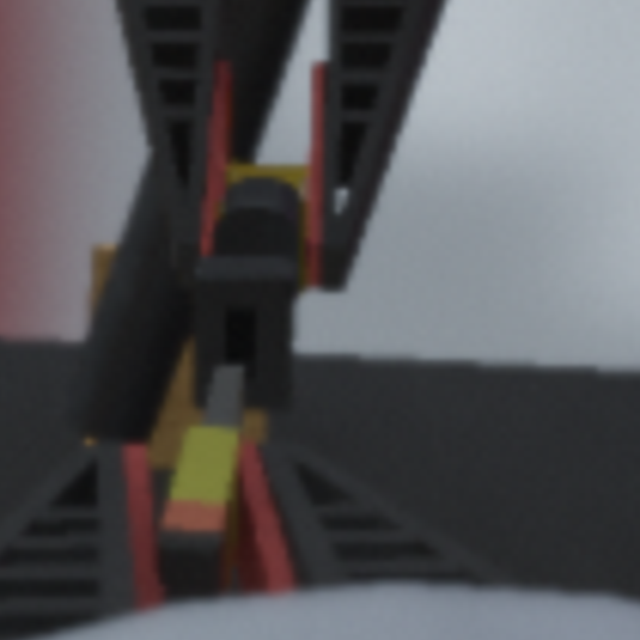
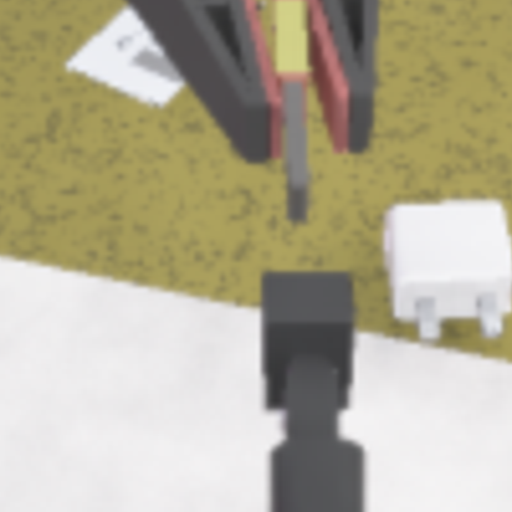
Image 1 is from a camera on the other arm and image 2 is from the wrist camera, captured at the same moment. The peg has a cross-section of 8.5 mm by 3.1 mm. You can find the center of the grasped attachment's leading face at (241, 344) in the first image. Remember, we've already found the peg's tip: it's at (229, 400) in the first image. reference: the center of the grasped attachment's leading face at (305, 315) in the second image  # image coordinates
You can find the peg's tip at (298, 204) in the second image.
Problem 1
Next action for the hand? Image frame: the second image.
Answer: It's lined up and straight, so push it straight on.
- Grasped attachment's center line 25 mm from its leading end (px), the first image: (251, 295)
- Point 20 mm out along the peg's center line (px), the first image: (240, 351)
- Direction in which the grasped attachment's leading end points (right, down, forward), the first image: [-0.11, 0.24, -0.96]
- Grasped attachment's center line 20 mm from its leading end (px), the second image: (311, 422)
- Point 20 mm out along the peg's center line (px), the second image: (304, 298)
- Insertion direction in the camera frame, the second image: [-0.04, -0.80, 0.60]
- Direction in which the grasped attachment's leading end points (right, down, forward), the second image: [-0.04, -0.80, 0.60]
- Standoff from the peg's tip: 23 mm
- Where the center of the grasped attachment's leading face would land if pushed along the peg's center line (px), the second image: (298, 204)
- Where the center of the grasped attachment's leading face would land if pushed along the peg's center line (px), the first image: (229, 400)
